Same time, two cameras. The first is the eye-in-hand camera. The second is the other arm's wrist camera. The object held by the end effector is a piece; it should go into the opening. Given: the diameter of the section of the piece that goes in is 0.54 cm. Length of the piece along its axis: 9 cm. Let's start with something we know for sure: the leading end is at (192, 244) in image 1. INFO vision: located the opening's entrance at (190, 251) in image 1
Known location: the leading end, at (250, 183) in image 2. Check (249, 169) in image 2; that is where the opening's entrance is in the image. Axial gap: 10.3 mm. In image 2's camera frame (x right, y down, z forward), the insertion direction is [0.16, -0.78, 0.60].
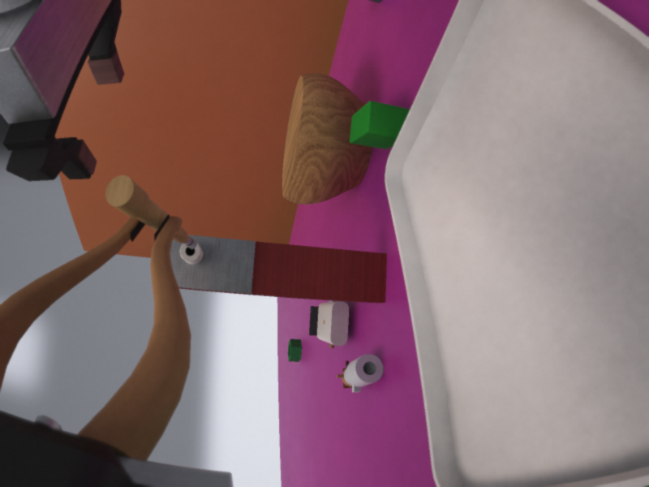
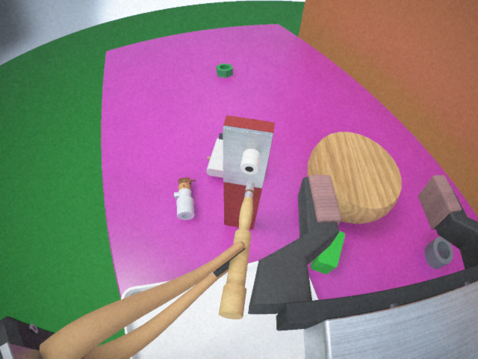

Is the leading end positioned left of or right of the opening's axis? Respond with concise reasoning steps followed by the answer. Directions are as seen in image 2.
Leading end at (250, 183), opening at (249, 169)
Gap along the axis ≈ 10.3 mm
Pushed straight in, it lands at (252, 171)
Its miss has a component of 3.8 px right
Scale that way ≈ 1.42 px/mm
Offset = 3.8 / 1.42 = 2.7 mm
Answer: right
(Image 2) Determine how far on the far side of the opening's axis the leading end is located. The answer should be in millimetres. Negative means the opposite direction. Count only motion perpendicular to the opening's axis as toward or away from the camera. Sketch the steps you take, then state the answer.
Leading end at (250, 183), opening at (249, 169)
Gap along the axis ≈ 10.3 mm
Pushed straight in, it lands at (252, 171)
Its miss has a component of 2.2 px away from the camera
Scale that way ≈ 0.89 px/mm
Offset = 2.2 / 0.89 = 2.5 mm
Answer: 2.5
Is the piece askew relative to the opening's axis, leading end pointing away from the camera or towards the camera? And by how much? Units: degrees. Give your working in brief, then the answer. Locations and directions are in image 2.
Leading end at (250, 183)
50 mm back along its center line: (241, 246)
If it were straight, that would be at (238, 252)
The difference has a component of 5.6 px towards the camera
At about 0.6 px/mm, that's 5.6 / 0.6 = 9.3 mm
Its back end leans asin(9.3 / 50) = 11° that way, so its leading end points away from the camera
Answer: 11 deg away
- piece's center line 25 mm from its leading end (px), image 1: (178, 234)
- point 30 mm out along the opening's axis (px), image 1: (182, 242)
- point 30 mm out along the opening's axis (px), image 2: (242, 205)
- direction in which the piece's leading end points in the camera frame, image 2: [0.12, -0.66, 0.74]
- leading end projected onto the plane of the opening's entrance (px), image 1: (194, 247)
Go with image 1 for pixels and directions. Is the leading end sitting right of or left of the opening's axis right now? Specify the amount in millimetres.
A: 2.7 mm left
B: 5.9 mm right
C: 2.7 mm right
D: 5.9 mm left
C
